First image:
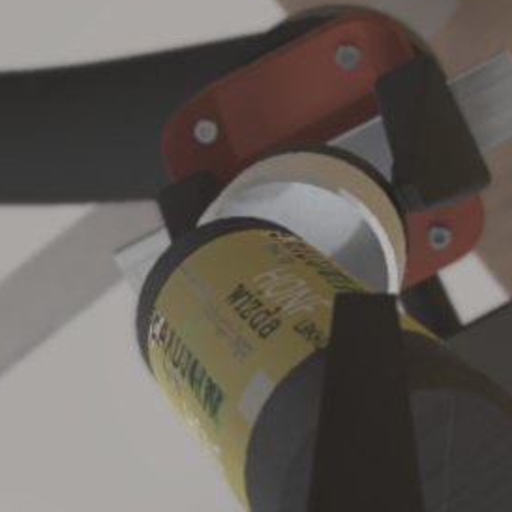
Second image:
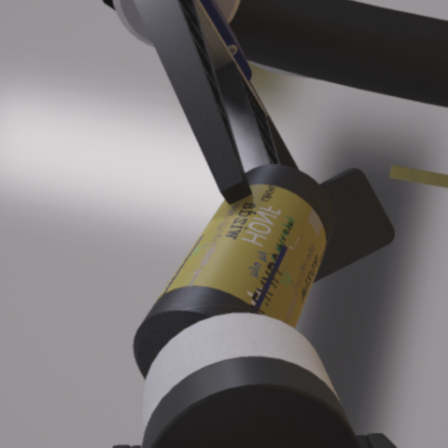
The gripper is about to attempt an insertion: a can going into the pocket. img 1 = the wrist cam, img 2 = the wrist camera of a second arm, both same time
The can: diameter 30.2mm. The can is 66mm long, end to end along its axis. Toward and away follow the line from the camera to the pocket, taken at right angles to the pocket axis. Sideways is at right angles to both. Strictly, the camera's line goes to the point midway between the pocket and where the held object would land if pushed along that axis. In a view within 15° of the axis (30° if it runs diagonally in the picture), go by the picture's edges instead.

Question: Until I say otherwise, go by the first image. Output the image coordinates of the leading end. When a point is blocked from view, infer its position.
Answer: x=231, y=310
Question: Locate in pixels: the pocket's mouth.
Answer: x=290, y=279
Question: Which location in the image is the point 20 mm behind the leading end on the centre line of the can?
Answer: x=275, y=356
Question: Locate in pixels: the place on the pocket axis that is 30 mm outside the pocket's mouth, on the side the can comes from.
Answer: x=254, y=345
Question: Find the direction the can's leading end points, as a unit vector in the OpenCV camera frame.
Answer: [-0.40, -0.32, 0.86]
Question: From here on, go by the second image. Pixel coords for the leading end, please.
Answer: x=196, y=375
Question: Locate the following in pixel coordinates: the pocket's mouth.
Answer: x=236, y=397
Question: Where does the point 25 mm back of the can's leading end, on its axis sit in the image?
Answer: x=236, y=299
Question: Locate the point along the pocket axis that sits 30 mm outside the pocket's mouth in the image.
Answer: x=221, y=323
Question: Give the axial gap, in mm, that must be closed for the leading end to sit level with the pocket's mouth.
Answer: 12.7 mm
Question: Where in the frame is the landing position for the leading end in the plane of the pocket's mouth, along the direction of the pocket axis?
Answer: x=200, y=410
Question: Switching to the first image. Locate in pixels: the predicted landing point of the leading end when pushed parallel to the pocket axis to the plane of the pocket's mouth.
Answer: x=247, y=284
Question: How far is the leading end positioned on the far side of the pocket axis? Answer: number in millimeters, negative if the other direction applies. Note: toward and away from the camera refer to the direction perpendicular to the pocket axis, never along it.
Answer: 4.6
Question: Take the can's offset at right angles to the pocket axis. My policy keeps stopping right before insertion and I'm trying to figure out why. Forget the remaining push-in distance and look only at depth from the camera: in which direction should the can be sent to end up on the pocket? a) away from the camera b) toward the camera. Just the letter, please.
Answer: b
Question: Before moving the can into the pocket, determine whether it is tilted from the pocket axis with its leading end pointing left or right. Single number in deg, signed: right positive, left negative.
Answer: -25
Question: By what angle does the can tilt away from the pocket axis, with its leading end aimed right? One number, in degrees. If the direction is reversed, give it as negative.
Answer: -25
